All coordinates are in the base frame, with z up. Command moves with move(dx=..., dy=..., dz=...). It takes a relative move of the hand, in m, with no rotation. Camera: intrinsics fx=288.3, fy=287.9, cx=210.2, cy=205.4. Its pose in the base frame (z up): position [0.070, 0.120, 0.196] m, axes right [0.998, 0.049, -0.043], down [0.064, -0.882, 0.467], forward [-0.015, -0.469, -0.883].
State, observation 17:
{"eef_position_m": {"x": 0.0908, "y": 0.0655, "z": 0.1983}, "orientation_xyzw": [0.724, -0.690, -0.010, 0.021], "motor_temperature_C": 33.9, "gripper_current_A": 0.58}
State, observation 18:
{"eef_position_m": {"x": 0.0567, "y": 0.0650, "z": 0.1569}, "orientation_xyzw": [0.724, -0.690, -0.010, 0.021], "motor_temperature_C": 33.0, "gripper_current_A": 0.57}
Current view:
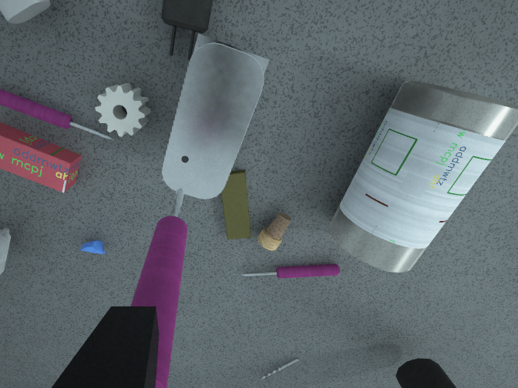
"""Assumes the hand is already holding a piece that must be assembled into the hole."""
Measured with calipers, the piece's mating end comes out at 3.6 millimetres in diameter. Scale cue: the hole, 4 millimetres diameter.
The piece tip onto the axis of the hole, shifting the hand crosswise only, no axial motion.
move(dx=-0.0018, dy=0.0038, dz=0.0000)
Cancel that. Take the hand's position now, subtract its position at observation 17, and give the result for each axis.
{"x": -0.0341, "y": -0.0005, "z": -0.0414}
